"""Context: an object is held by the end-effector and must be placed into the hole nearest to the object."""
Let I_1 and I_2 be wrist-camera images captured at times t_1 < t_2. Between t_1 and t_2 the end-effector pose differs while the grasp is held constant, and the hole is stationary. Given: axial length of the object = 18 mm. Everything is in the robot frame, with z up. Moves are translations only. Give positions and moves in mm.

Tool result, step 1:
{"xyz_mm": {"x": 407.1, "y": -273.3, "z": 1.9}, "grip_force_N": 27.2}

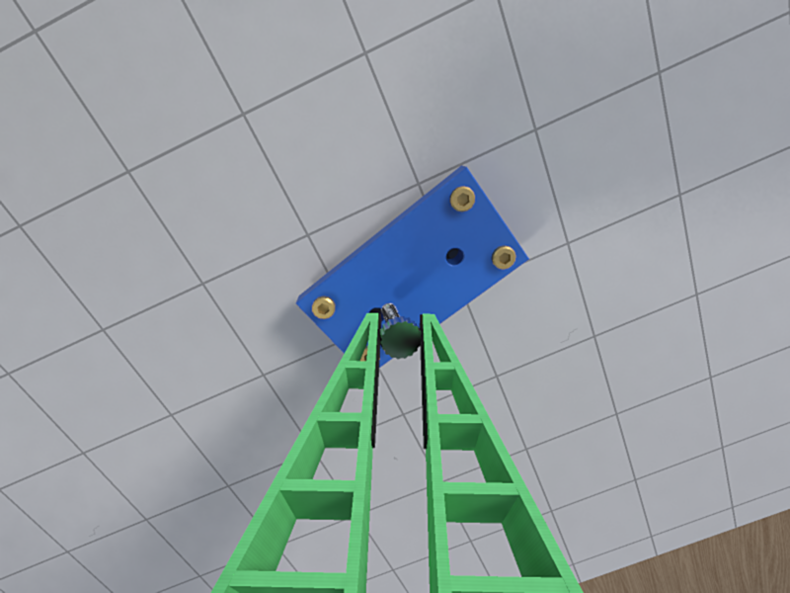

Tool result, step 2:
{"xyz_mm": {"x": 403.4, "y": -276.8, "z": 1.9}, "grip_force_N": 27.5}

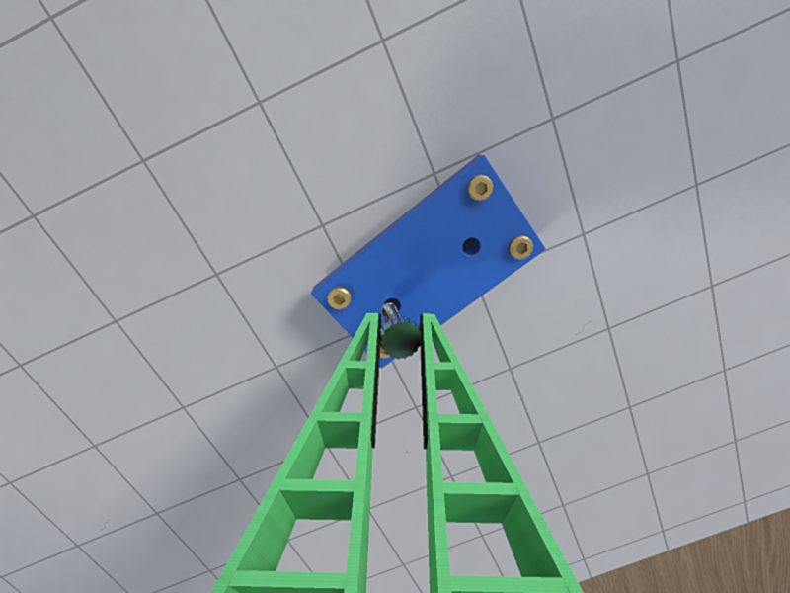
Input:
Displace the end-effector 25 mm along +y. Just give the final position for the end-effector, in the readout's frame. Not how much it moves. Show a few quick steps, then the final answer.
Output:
Now at {"x": 403.4, "y": -276.8, "z": 1.9}
Move by {"x": 0.0, "y": 25.0, "z": 0.0}
x: 403.4 + 0.0 = 403.4
y: -276.8 + 25.0 = -251.8
z: 1.9 + 0.0 = 1.9
So: {"x": 403.4, "y": -251.8, "z": 1.9}
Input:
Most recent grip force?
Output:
27.5 N
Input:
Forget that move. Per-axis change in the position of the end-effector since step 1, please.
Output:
{"x": -3.7, "y": -3.5, "z": 0.0}
